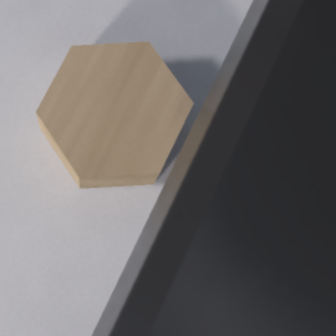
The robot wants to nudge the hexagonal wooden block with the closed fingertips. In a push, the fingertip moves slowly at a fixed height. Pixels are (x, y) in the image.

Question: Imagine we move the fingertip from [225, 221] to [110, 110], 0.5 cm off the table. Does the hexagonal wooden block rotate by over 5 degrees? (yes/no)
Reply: no
